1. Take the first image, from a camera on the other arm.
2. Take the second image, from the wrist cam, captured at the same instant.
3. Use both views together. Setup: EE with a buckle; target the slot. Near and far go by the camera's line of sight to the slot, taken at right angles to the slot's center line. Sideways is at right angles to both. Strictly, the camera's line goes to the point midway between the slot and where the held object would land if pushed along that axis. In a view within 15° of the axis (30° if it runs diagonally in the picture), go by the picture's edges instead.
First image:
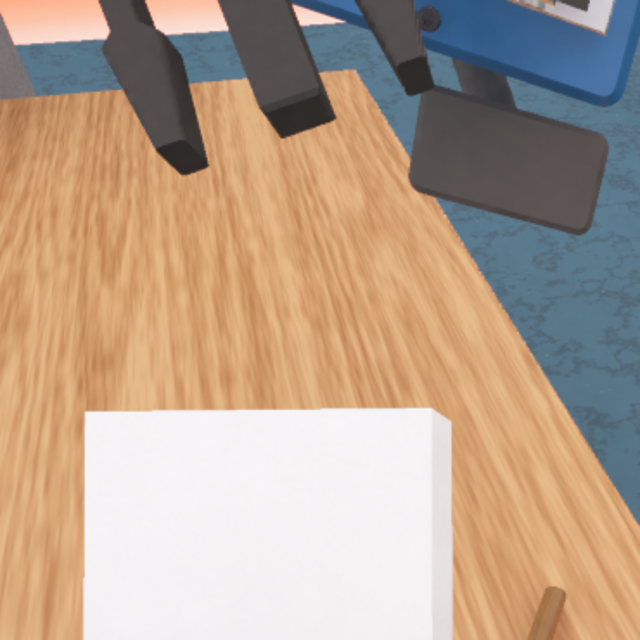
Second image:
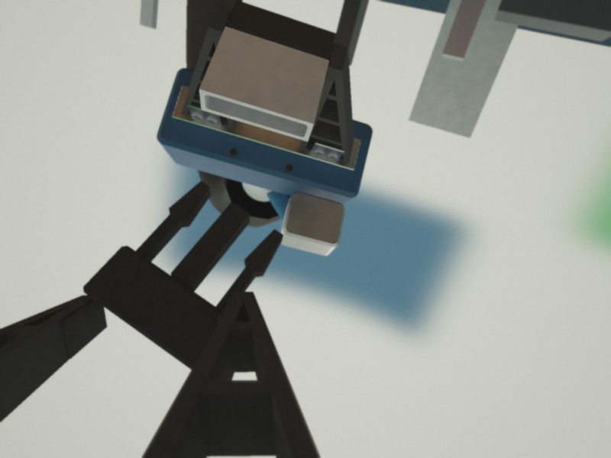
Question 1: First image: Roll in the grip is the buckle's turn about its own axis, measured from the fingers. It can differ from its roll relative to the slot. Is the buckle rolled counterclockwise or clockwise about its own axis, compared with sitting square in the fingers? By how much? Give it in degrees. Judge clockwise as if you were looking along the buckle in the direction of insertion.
clockwise, 12°
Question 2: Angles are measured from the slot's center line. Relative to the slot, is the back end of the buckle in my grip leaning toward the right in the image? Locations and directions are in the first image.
No
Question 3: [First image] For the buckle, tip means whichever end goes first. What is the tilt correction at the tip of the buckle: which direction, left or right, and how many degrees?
Left, 19°
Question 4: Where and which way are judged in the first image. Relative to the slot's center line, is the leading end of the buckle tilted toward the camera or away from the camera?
toward
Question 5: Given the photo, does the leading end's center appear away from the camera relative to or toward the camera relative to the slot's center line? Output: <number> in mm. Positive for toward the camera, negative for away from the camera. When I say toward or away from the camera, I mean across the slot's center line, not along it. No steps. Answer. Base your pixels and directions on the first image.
+5
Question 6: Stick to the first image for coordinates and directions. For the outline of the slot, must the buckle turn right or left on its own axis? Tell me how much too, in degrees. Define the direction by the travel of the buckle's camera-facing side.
left, 4°
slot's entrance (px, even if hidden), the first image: (278, 417)
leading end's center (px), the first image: (300, 117)
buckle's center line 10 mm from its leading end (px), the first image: (268, 35)
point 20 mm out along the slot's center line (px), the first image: (278, 244)
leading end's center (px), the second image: (241, 211)
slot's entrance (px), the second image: (256, 116)
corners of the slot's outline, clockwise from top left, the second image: (204, 94), (308, 125), (304, 137), (205, 108)
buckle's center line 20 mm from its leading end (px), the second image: (199, 262)
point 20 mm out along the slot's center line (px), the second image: (240, 166)
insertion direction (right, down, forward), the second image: [0.20, -0.90, 0.38]
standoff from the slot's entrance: 33 mm
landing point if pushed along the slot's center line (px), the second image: (267, 127)
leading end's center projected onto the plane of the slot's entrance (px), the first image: (300, 411)
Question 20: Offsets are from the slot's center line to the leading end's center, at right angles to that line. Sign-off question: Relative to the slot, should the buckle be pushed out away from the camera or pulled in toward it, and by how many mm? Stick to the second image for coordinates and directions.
In toward the camera, 3 mm
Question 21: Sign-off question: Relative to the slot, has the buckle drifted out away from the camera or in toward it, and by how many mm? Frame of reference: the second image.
Out away from the camera, 3 mm
